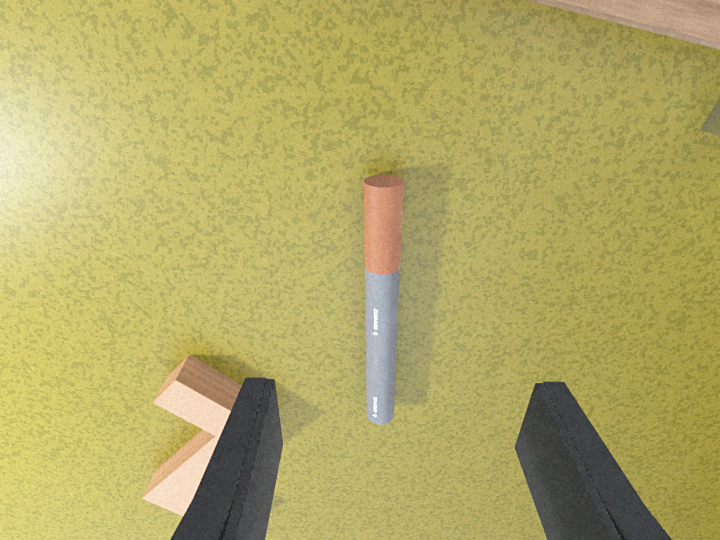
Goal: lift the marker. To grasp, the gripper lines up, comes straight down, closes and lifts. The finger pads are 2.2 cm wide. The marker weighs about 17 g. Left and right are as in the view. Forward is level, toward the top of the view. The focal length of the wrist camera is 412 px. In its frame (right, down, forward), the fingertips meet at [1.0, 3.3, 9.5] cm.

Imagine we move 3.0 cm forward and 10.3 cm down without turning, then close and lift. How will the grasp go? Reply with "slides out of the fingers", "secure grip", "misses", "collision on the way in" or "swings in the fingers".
secure grip

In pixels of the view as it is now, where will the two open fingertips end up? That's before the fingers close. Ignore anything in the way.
[316, 157] and [454, 159]

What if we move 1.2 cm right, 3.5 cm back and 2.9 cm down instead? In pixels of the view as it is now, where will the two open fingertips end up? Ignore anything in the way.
[341, 414] and [509, 416]

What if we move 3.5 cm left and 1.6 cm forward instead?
[107, 361] and [373, 364]
